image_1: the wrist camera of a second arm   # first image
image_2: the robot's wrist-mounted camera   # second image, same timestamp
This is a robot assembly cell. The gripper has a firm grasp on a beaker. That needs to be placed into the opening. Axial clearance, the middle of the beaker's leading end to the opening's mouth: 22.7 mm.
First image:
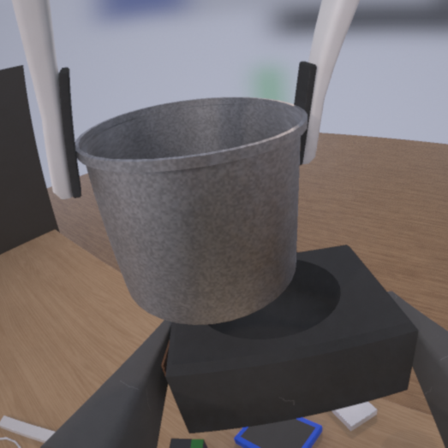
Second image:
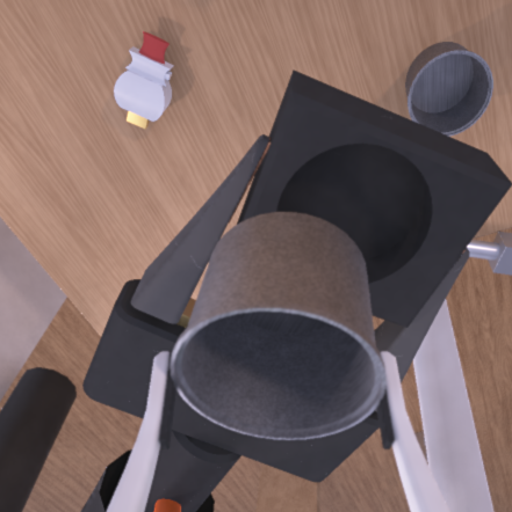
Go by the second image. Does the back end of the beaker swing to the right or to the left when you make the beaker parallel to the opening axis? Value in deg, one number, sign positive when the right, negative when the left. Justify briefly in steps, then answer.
Leading end at (286, 279)
30 mm back along its center line: (279, 352)
If it were straight, that would be at (283, 341)
The difference has a component of 6.0 px to the left
At about 3.73 px/mm, that's 6.0 / 3.73 = 1.6 mm
Its back end leans asin(1.6 / 30) = 3° that way, so its leading end points to the right
=> 3
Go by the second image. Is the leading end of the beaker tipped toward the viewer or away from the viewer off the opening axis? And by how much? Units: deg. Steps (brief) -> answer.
Leading end at (286, 279)
30 mm back along its center line: (279, 352)
If it were straight, that would be at (283, 341)
The difference has a component of 11.9 px away from the viewer
At about 2.85 px/mm, that's 11.9 / 2.85 = 4.2 mm
Its back end leans asin(4.2 / 30) = 8° that way, so its leading end points toward the viewer
=> 8° toward
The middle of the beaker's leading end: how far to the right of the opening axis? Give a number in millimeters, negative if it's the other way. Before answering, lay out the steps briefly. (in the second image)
Leading end at (286, 279), opening at (352, 221)
Gap along the axis ≈ 22.7 mm
Pushed straight in, it lands at (288, 243)
Its miss has a component of 64.9 px to the left
Scale that way ≈ 2.98 px/mm
Offset = 64.9 / 2.98 = 21.8 mm
=> -21.8
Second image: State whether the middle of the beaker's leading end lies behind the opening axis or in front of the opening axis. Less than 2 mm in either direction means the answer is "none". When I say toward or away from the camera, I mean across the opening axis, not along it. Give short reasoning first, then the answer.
The second image: leading end at (286, 279), opening at (352, 221)
The first image: leading end at (209, 262), opening at (267, 292)
Let g be the gap along the axis, d the offset away from the second image's camera, and s the offset to the right in the second image
s ≈ -21.8 mm
In the second image it looks 13.0 mm out along the axis: 0.45 g + 0.88 d + 0.13 s = 13.0
In the first image it looks 9.9 mm out along the axis: 0.84 g - 0.46 d + 0.29 s = 9.9
Solving: g = 22.8 mm, d = 6.3 mm
=> Behind
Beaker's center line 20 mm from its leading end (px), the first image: (199, 199)
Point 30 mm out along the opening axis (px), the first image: (258, 212)
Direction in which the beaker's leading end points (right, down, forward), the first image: [0.02, 0.89, 0.45]
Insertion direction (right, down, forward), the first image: [0.07, 0.94, 0.32]
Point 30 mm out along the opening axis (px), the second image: (360, 269)
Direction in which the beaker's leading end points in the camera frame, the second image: [0.10, -0.74, 0.66]
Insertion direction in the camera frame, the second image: [0.07, -0.64, 0.76]
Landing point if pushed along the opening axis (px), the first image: (222, 325)
